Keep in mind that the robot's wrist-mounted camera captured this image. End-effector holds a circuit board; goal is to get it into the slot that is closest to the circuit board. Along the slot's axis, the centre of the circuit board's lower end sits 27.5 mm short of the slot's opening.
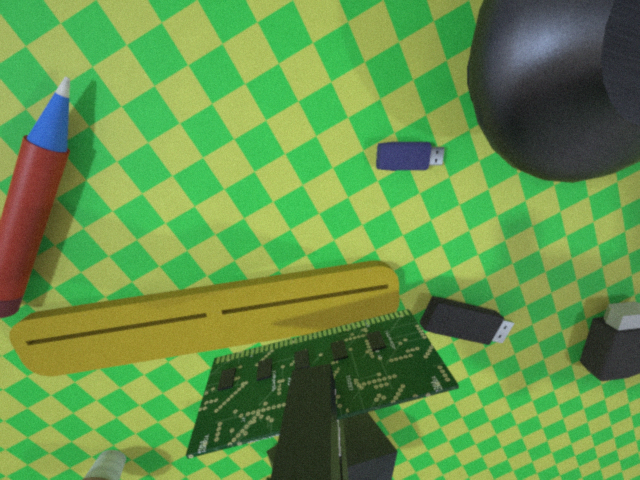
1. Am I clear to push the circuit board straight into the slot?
No. Turn the circuit board 6° clockwise, as seen from its tail end. Then push it straight in.

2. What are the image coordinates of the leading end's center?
[312, 334]

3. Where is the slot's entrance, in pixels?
[306, 299]

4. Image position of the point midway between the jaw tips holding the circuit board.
[317, 384]

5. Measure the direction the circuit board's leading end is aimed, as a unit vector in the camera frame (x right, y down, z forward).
[-0.10, -0.35, 0.93]

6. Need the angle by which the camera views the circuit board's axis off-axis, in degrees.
38
